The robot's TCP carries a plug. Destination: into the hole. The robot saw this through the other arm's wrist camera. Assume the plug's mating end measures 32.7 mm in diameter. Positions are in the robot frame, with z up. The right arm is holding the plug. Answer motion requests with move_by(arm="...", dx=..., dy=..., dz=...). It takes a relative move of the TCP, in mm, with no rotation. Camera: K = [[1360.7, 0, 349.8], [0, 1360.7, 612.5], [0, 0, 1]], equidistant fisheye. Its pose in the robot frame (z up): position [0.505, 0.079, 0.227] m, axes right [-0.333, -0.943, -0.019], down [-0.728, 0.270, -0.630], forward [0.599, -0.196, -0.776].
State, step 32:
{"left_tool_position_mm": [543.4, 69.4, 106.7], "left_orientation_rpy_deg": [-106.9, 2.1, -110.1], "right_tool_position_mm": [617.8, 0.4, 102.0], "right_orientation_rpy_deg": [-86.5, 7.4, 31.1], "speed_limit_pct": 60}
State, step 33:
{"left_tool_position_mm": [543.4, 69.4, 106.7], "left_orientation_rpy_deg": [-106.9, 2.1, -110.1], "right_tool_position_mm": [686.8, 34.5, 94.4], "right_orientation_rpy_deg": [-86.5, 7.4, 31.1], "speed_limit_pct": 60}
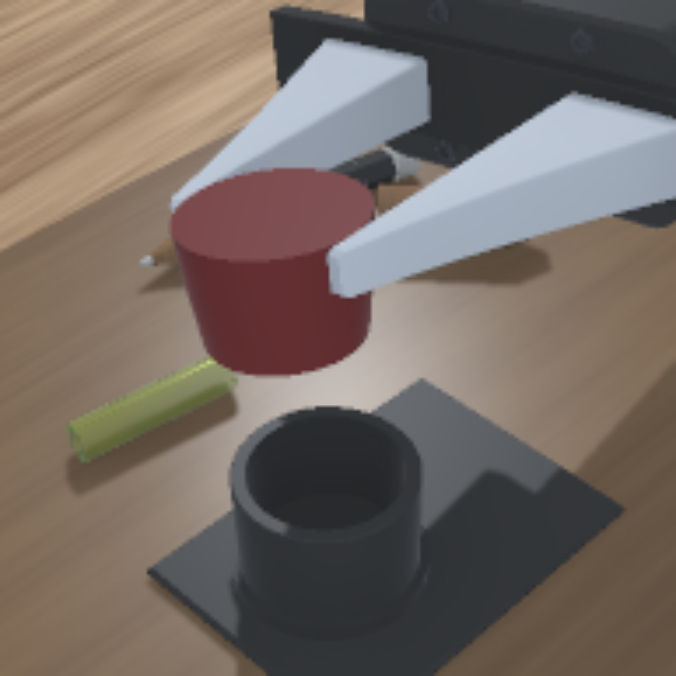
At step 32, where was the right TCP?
[617.8, 0.4, 102.0]

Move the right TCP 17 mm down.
move_by(arm="right", dx=0.0, dy=0.0, dz=-17.0)

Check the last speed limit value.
60%

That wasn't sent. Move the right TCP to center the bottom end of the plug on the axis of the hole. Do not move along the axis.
move_by(arm="right", dx=5.8, dy=-7.9, dz=0.0)
